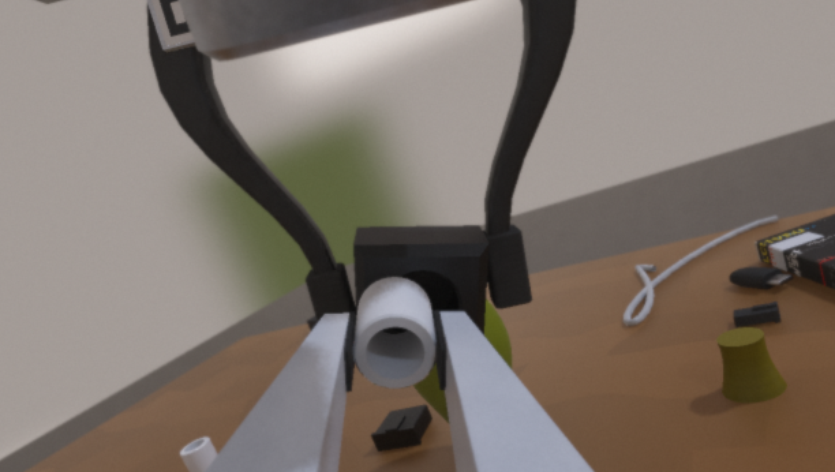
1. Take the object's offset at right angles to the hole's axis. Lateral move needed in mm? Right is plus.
6.3 mm
